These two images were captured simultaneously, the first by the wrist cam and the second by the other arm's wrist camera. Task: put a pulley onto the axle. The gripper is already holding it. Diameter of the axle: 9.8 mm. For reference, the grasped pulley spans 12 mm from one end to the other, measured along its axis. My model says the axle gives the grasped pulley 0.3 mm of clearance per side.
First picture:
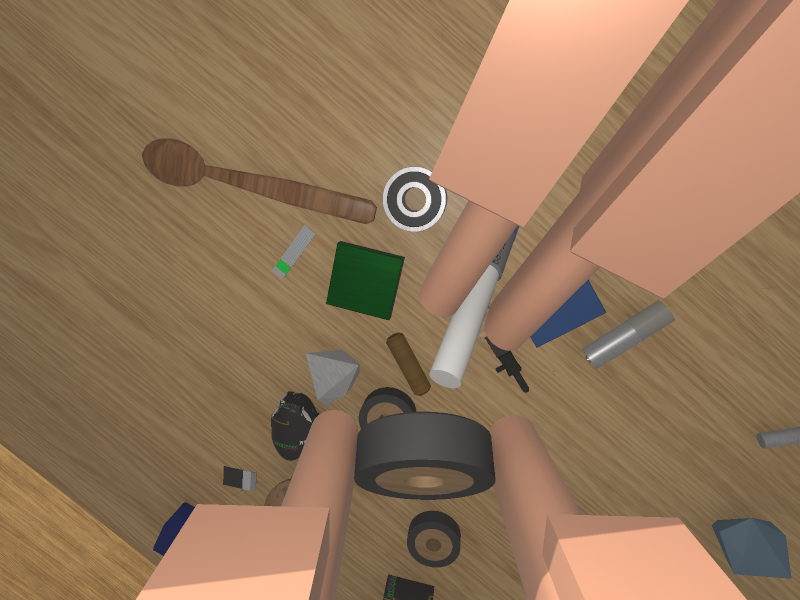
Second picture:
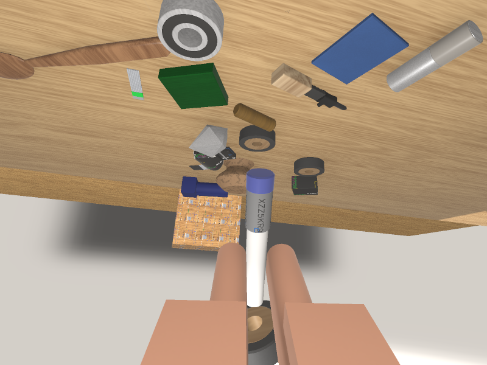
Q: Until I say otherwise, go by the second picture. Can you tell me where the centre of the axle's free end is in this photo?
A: (253, 299)

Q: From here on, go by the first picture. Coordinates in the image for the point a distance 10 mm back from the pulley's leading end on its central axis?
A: (424, 474)

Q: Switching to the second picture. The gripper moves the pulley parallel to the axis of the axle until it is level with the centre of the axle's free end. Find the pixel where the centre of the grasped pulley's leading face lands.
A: (254, 297)

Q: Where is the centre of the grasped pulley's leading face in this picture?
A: (253, 323)

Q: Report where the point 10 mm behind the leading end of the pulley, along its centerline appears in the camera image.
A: (258, 337)

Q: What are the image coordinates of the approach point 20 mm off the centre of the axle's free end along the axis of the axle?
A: (252, 327)

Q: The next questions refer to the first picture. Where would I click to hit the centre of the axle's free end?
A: (444, 379)

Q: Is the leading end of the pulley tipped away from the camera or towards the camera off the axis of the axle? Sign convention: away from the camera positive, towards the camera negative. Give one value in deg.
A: 3

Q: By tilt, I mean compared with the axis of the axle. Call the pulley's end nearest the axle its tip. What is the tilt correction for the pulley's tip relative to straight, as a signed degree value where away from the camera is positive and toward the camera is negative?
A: -3°

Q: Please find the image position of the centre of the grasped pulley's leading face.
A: (423, 437)

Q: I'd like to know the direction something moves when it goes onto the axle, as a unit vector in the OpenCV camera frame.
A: [0.37, -0.75, 0.54]

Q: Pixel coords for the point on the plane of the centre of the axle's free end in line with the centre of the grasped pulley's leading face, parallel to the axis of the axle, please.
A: (444, 381)

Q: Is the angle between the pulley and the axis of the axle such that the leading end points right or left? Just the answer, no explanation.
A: left

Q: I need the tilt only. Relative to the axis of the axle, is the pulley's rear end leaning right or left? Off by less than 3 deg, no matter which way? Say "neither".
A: right

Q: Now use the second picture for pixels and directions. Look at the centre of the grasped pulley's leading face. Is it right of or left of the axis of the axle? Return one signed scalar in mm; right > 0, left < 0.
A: 0.4

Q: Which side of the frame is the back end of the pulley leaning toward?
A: Right

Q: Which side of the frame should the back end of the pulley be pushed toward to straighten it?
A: Left
